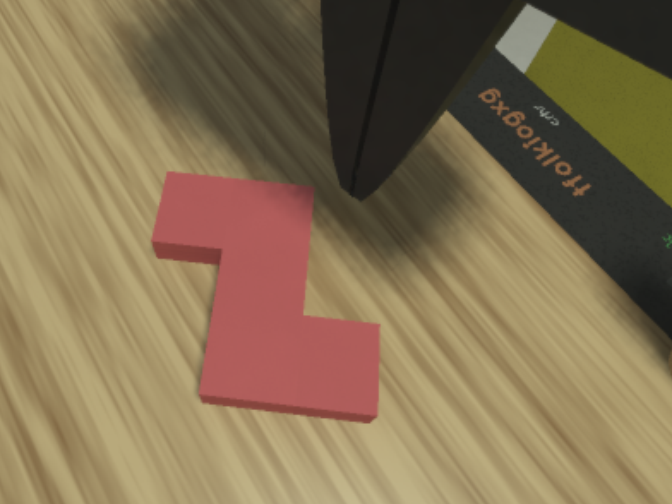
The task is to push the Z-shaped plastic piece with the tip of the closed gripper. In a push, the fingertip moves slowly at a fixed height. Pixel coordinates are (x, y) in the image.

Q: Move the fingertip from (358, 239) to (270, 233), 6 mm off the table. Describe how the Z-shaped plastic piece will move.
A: It slides, and turns counterclockwise by about 20° (seen from above).
